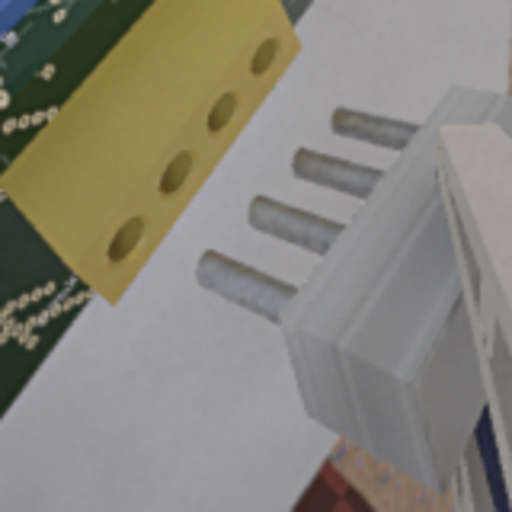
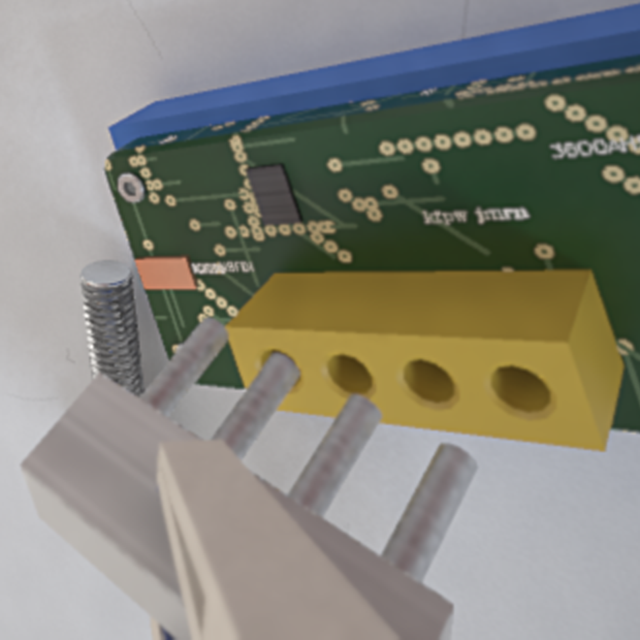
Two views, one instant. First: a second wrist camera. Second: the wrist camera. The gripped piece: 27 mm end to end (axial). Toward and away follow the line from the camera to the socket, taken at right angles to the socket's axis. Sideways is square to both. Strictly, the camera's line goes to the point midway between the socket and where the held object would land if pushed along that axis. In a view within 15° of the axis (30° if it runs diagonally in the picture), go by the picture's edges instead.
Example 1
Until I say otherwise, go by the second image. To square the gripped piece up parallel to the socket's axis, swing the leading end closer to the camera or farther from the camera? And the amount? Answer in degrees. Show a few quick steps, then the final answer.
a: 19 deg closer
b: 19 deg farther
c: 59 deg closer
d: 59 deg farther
Leading end at (323, 385)
20 mm back along its center line: (215, 549)
If it were straight, that would be at (234, 514)
The difference has a component of 49.4 px farther from the camera
At about 7.7 px/mm, that's 49.4 / 7.7 = 6.4 mm
Its tail end leans asin(6.4 / 20) = 19° that way, so its leading end points closer to the camera
=> b

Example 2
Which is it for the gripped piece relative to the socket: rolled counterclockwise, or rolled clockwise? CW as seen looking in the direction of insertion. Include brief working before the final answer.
Across its leading end, its midline runs from (205, 322) to (475, 466)
Matched to the socket, that would run from (219, 359) to (464, 421)
So it's rolled about 24° clockwise
=> clockwise

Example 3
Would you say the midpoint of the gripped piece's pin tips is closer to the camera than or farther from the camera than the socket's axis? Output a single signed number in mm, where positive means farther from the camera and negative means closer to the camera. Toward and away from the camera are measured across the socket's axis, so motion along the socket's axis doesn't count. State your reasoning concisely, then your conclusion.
The second image: leading end at (323, 385), socket at (386, 380)
The first image: leading end at (279, 186), socket at (202, 144)
Let g be the gap along the axis, d the offset away from the second image's camera, and s the offset to the right in the second image
s ≈ -4.2 mm
In the second image it looks 3.9 mm out along the axis: 0.62 g + 0.79 d + 0.03 s = 3.9
In the first image it looks 9.5 mm out along the axis: 0.84 g - 0.35 d - 0.41 s = 9.5
Solving: g = 8.6 mm, d = -1.6 mm
=> -1.6

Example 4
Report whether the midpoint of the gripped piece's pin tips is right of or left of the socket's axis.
left
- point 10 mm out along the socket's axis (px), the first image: (267, 196)
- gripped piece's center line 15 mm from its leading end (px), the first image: (397, 226)
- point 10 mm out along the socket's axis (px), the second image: (353, 434)
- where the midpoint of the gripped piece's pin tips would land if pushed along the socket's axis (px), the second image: (353, 343)
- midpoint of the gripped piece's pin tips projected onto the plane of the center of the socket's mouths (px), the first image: (225, 144)
